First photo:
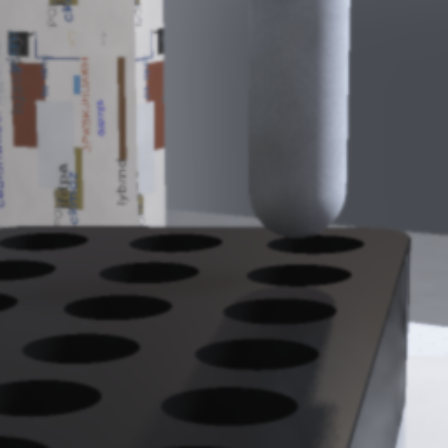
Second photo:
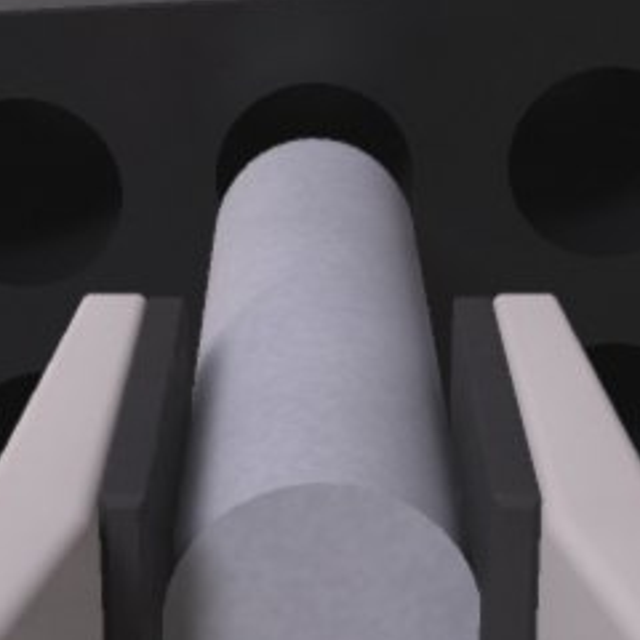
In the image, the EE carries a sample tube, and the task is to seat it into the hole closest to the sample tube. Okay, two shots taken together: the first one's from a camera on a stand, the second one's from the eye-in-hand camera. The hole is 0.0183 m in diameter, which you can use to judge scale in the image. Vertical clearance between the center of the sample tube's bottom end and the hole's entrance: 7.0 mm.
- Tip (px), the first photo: (296, 236)
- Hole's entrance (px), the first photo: (298, 275)
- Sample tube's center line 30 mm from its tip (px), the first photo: (298, 64)
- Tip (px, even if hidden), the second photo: (313, 207)
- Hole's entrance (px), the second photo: (314, 178)
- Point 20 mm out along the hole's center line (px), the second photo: (315, 251)
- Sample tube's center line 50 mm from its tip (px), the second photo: (318, 456)
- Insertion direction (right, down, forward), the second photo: [0.00, -0.29, 0.96]
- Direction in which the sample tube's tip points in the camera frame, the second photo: [-0.01, -0.29, 0.96]
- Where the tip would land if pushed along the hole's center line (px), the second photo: (313, 184)
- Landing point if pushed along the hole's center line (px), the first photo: (296, 274)
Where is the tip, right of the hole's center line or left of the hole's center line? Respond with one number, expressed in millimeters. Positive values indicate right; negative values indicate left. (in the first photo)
-0.5
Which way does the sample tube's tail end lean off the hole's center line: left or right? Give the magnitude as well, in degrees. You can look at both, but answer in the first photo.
0°
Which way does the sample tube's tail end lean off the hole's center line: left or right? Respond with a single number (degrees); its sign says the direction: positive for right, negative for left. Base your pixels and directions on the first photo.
0
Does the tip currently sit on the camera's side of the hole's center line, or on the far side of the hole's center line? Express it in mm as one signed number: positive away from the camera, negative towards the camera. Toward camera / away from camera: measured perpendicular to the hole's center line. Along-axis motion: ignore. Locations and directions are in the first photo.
0.2
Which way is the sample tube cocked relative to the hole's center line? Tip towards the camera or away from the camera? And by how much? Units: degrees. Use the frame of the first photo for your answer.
0°
